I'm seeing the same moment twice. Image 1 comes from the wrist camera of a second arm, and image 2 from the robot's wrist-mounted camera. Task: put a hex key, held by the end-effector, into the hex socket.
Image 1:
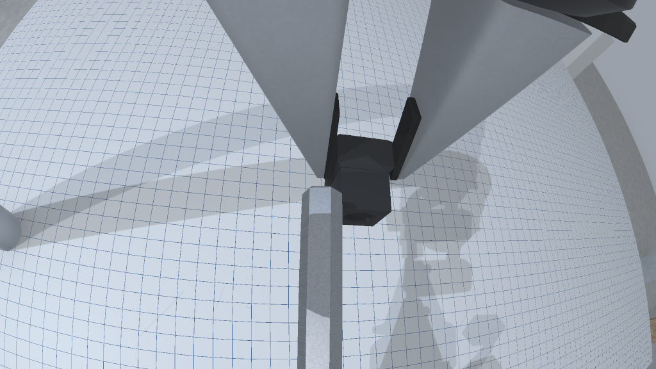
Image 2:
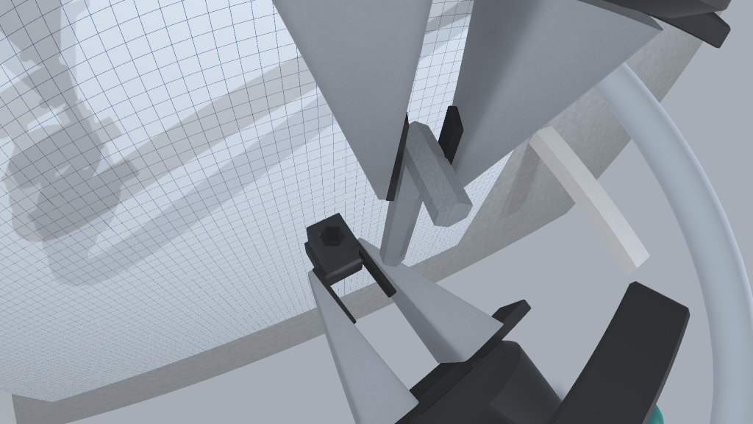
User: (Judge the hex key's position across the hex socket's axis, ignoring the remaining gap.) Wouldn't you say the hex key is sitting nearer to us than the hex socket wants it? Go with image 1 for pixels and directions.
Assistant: Yes

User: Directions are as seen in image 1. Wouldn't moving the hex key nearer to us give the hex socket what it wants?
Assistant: No

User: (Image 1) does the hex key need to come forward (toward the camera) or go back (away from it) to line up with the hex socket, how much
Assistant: back, 23 mm

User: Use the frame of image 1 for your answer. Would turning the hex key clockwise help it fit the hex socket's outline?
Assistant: No.

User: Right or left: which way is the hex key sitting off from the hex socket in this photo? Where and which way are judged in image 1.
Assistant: left

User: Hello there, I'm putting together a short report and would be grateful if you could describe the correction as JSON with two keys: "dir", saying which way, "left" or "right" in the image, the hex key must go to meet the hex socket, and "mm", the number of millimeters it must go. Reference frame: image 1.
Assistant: {"dir": "right", "mm": 10}

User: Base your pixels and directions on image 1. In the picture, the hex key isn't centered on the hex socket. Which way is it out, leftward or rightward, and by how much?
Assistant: Leftward, 10 mm
